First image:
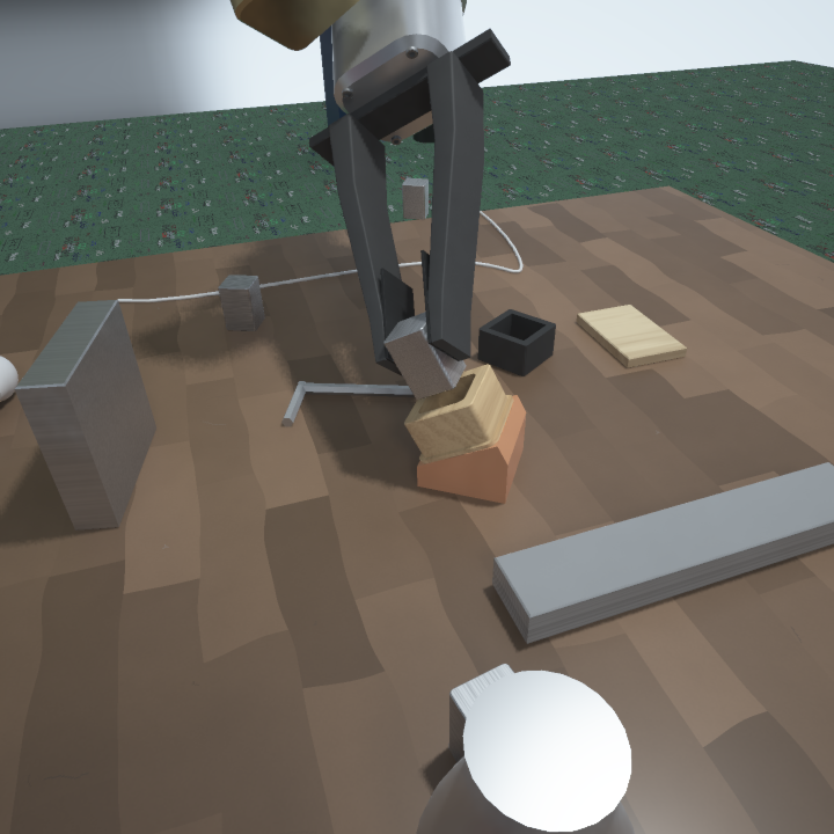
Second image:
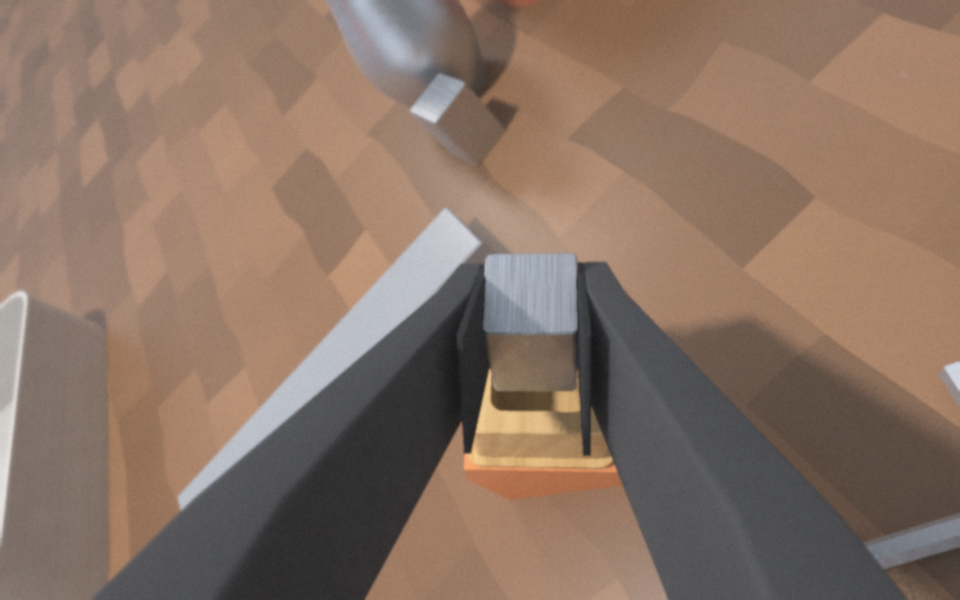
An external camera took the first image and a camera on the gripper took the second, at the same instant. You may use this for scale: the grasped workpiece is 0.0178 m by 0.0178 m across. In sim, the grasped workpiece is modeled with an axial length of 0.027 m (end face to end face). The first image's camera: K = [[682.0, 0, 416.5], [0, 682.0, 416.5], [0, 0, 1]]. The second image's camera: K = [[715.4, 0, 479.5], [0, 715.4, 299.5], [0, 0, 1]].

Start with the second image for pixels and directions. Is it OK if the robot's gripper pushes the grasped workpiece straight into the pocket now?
Yes. It's lined up and straight, so slide it straight in.
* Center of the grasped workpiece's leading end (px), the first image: (441, 382)
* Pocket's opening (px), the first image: (447, 393)
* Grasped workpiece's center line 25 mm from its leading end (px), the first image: (411, 328)
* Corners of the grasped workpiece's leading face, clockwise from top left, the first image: (429, 377), (467, 365), (455, 388), (415, 401)
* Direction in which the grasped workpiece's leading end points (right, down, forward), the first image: [0.47, 0.80, 0.38]
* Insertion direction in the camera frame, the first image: [0.47, 0.80, 0.38]
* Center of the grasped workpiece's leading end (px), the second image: (535, 354)
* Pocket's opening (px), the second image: (538, 367)
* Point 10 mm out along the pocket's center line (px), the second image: (537, 347)
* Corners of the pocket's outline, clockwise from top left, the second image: (493, 326), (584, 325), (587, 412), (489, 411)
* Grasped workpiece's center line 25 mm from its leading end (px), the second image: (530, 295)
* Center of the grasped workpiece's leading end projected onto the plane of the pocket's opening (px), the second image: (536, 364)
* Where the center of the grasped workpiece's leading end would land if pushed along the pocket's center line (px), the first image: (447, 393)
